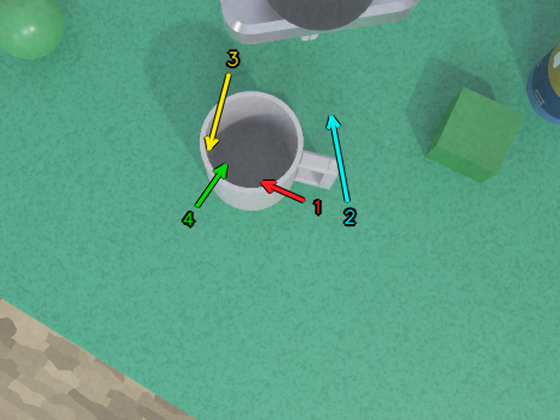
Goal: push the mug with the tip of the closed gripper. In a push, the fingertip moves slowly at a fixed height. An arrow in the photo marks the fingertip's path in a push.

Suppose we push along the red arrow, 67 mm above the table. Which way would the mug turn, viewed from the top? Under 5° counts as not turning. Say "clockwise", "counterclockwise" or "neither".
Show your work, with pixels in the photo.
The push goes from (302, 200) to (263, 182).
In the photo, it goes mostly left.
The center of mass is at (260, 158). Projected to the push's height, it's at (260, 153).
The push's line passes below the center of mass.
Pushing left, below the center of mass, turns it clockwise.
Answer: clockwise
